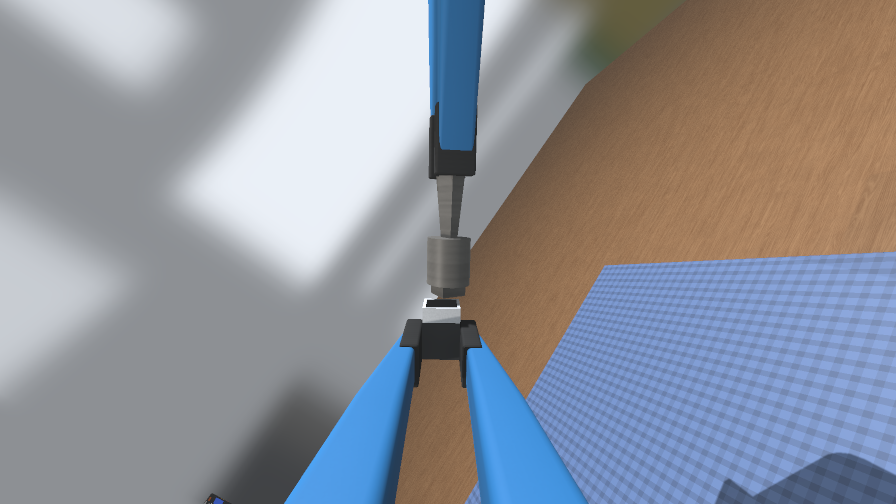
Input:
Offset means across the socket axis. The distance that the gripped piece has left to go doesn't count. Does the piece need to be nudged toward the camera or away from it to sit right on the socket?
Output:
Toward it
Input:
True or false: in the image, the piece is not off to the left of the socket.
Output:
True
